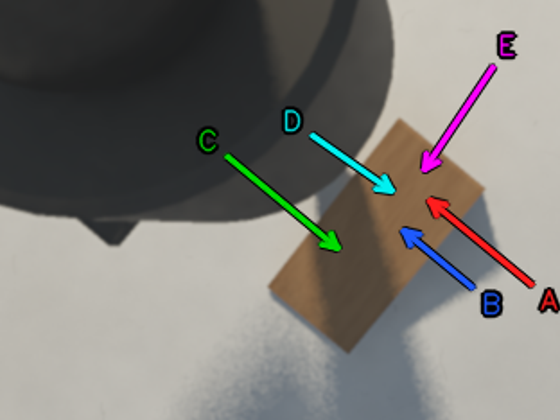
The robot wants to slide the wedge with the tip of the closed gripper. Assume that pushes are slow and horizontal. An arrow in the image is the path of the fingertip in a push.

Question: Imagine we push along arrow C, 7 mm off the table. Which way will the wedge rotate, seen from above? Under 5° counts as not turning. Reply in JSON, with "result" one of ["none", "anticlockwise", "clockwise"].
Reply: {"result": "anticlockwise"}
